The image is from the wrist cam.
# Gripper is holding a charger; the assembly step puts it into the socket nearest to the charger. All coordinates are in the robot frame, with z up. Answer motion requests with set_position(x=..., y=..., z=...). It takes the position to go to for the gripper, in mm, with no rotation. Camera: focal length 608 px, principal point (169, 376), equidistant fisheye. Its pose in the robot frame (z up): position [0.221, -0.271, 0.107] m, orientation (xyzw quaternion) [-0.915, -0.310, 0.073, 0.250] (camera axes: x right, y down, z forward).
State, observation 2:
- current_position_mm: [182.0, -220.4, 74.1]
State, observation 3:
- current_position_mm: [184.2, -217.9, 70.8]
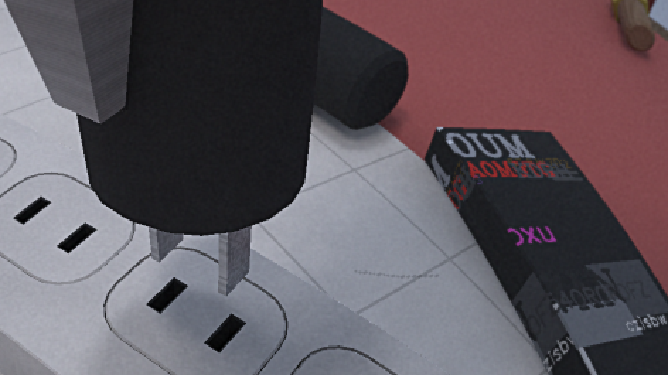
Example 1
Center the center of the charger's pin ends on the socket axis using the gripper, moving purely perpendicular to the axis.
set_position(x=184.2, y=-217.9, z=70.8)

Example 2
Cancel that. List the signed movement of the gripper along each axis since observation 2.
[2.2, 2.5, -3.3]

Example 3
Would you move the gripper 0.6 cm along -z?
set_position(x=184.2, y=-217.9, z=64.8)
